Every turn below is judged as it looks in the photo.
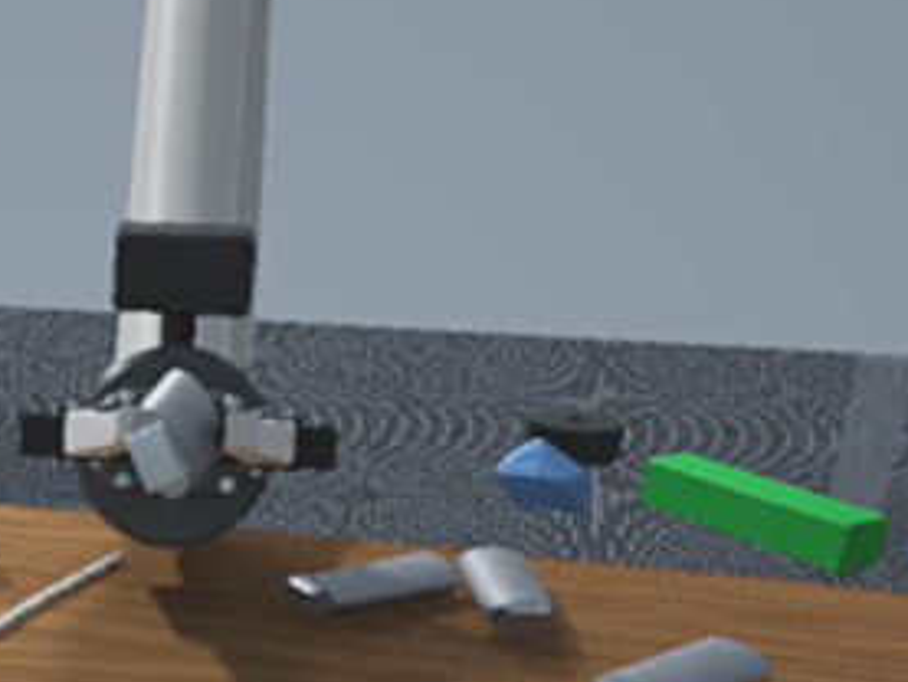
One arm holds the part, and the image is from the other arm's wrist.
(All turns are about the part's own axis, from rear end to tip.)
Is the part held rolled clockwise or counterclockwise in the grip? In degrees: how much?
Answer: counterclockwise, 27.9°
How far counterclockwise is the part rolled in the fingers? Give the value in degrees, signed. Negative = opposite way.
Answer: 27.9
